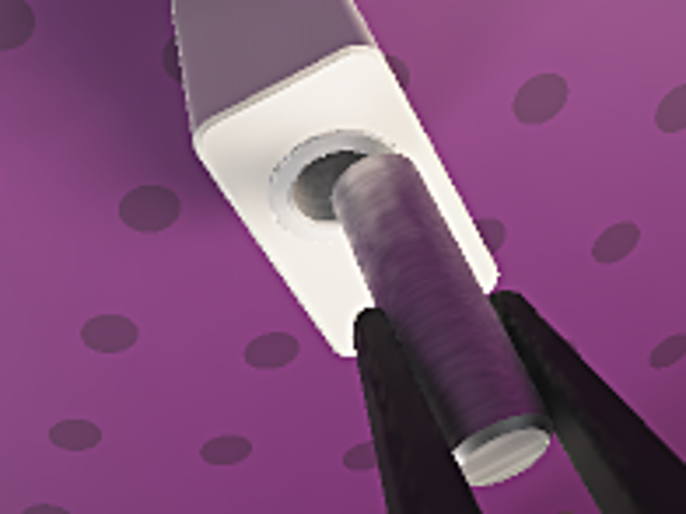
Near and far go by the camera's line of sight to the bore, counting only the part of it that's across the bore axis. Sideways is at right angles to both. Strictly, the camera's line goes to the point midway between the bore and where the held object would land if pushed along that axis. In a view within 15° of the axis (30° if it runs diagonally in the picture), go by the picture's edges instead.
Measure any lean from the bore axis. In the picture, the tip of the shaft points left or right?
left
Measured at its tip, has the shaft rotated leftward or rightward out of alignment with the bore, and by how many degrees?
Leftward, 2°
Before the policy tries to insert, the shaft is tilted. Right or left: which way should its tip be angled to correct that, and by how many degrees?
Right, 2 degrees
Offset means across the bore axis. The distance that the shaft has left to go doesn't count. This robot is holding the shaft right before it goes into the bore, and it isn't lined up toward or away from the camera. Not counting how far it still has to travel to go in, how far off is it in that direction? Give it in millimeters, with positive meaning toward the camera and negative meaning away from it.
+2.0 mm
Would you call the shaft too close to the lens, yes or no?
Yes
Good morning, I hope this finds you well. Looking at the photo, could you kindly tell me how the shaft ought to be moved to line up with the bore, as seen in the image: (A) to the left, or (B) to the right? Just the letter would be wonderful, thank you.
A
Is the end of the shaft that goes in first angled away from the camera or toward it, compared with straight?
toward
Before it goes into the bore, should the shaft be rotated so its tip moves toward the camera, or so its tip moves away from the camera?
It should be rotated so its tip moves away from the camera.
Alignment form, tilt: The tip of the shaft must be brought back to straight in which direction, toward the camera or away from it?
The tip must be brought back 7° away from the camera.
